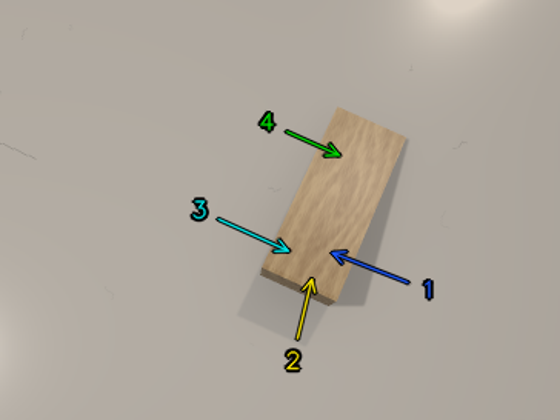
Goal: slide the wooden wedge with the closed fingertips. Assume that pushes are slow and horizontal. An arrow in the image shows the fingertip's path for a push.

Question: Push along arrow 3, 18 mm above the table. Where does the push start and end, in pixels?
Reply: From [218, 219] to [287, 250]

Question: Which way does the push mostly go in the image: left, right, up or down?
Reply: right

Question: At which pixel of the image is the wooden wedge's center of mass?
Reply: [325, 224]

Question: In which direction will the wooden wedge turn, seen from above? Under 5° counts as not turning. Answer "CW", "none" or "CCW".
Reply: CCW
